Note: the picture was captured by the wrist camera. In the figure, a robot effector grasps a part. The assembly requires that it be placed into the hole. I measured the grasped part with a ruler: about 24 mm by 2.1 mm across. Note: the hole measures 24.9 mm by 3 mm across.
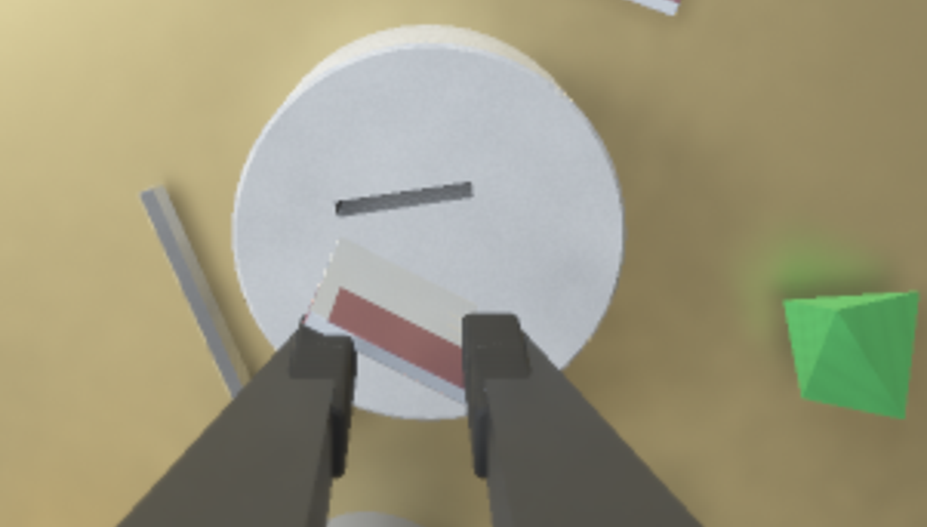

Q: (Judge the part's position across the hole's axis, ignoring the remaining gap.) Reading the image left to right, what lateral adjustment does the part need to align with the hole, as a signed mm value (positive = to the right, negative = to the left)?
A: -1.1 mm
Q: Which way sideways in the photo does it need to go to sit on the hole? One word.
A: left
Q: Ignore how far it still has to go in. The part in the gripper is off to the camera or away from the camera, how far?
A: Away from the camera, 5.6 mm.
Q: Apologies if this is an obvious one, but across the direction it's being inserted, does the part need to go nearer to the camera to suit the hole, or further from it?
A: nearer
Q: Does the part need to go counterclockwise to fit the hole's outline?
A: Yes
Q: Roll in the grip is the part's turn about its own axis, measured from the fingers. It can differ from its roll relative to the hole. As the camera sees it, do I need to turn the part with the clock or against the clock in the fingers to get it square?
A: against
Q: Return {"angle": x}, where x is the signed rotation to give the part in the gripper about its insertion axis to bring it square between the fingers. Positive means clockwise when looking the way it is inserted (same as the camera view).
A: {"angle": -27}
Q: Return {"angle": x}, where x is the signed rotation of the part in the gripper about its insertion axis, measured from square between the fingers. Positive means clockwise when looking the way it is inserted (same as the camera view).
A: {"angle": 27}
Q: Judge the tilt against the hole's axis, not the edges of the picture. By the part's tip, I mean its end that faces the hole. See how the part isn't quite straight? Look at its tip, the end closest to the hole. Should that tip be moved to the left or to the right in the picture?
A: Left
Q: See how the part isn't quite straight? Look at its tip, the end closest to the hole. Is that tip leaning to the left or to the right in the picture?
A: Right
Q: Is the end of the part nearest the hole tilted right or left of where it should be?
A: right
